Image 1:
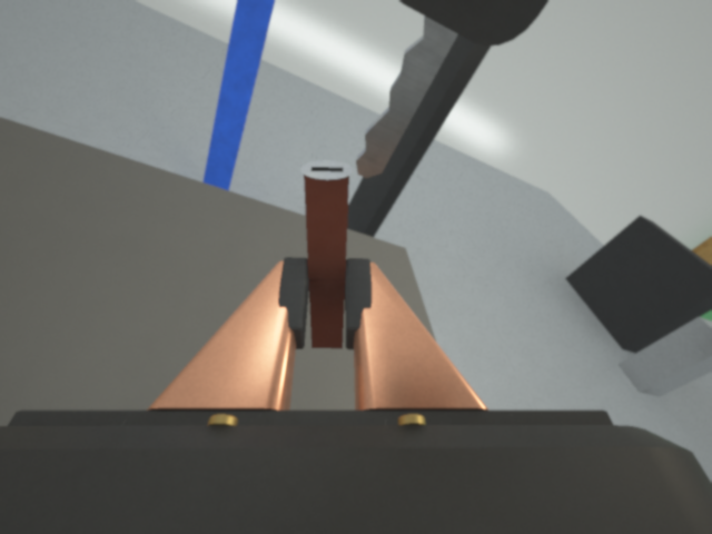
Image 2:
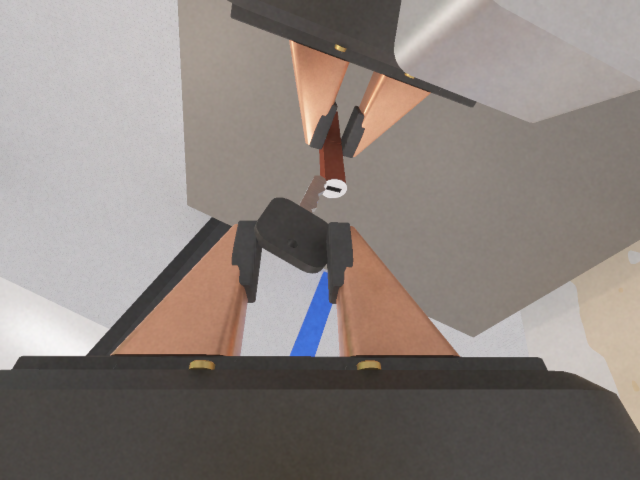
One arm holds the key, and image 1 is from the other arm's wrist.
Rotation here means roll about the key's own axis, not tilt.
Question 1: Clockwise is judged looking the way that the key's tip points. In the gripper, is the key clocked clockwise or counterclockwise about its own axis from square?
Clockwise
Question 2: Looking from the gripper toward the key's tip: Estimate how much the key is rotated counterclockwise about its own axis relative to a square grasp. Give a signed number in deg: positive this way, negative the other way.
-27
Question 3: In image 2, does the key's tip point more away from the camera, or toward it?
Away
